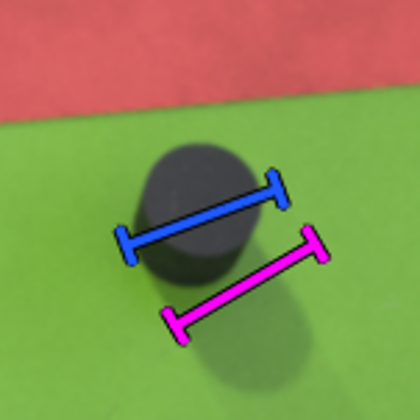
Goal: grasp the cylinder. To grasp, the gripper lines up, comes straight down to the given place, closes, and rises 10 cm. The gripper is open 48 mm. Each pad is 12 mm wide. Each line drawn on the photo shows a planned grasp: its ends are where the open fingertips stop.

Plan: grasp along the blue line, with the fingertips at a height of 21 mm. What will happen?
It's held firmly, and lifts cleanly.
